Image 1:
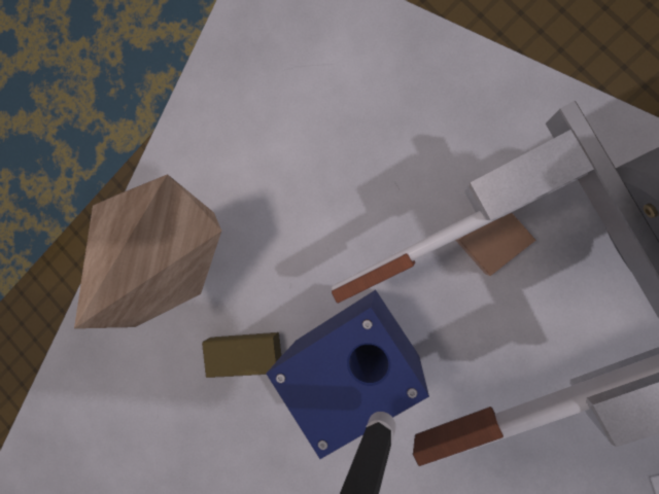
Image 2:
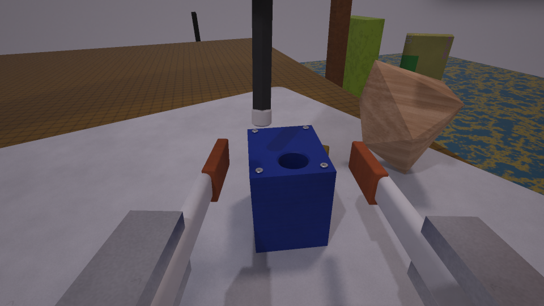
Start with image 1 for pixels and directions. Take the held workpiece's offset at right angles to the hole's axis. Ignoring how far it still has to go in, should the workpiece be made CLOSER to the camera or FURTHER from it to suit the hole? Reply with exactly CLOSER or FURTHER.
CLOSER

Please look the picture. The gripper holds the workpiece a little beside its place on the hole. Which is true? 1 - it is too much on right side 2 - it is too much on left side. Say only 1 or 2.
1

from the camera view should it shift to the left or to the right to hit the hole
to the left

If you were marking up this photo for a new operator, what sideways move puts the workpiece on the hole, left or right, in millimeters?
Left, 8 mm

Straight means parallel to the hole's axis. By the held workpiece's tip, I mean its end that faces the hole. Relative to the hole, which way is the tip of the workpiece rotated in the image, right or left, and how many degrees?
Right, 8 degrees

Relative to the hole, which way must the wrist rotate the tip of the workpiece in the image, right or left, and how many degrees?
Left, 8 degrees

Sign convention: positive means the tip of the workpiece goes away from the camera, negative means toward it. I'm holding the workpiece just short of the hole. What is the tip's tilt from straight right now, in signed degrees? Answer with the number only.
-2

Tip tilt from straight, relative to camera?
2° toward the camera.

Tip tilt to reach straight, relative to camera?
2° away from the camera.
